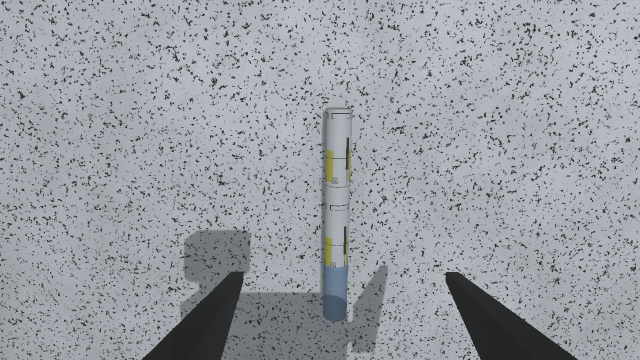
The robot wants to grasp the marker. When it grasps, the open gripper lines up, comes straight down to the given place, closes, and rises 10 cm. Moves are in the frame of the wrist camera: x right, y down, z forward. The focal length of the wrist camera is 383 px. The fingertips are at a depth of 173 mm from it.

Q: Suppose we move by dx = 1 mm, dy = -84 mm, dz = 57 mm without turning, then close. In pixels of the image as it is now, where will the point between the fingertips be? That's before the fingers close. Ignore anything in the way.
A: (339, 112)

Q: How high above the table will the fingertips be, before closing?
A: 7 mm

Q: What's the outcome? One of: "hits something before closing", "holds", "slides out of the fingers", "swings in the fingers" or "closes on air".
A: holds
